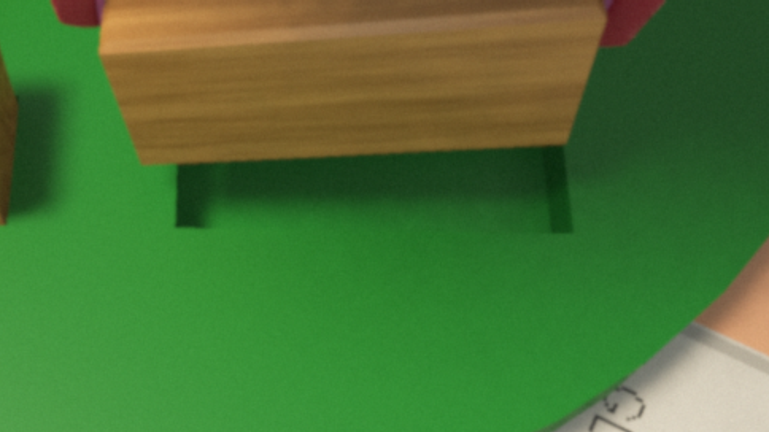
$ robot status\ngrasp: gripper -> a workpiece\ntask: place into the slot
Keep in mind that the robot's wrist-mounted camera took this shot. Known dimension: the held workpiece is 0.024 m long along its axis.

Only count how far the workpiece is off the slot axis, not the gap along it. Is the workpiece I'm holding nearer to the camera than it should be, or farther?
It's farther than it should be.
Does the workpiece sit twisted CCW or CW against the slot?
It sits twisted 2° CW.
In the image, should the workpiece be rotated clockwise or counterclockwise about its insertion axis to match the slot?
counterclockwise
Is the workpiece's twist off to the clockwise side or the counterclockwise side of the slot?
clockwise
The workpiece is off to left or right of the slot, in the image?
Left
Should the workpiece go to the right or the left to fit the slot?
It should go to the right.
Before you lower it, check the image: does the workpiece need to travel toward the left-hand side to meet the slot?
No
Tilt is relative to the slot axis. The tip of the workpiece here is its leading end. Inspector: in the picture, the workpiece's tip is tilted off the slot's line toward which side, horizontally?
Right
